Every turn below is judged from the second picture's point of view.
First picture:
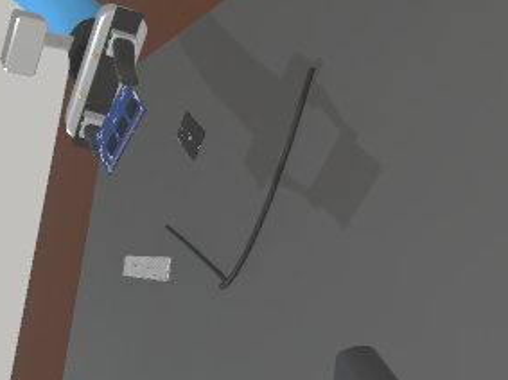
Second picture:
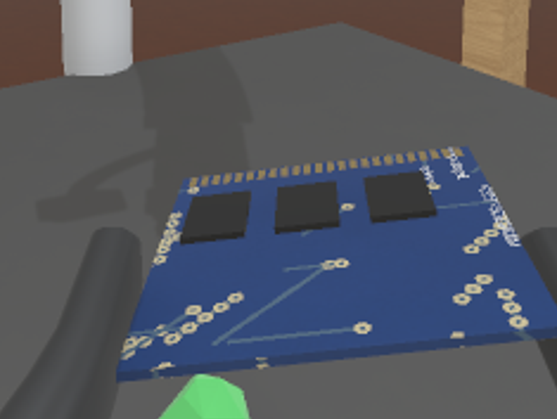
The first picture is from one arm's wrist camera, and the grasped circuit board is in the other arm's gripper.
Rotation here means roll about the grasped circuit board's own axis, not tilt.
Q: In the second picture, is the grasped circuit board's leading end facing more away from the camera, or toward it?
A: Away
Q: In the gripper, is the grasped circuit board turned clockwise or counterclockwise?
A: Counterclockwise
